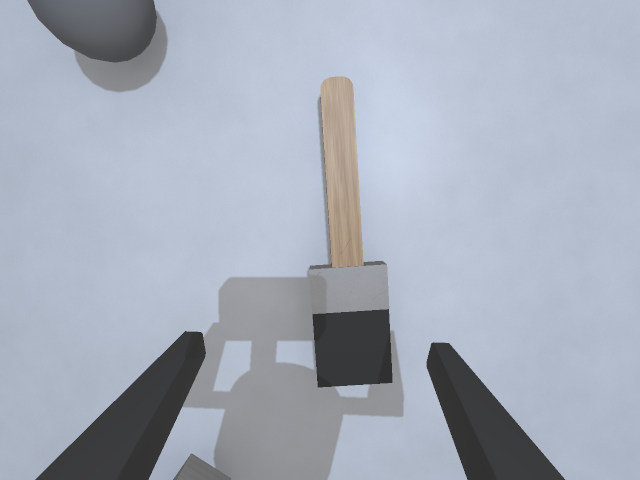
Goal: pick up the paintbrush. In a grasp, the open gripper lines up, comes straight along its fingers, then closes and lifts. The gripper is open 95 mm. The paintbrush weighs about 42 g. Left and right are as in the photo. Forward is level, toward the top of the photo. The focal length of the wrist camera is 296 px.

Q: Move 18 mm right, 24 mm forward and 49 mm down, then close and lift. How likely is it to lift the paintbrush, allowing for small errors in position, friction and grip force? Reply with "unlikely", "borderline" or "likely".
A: likely

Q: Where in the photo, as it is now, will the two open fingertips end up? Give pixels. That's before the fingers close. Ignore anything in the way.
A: (267, 267) and (431, 274)

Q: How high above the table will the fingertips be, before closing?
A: 9 mm
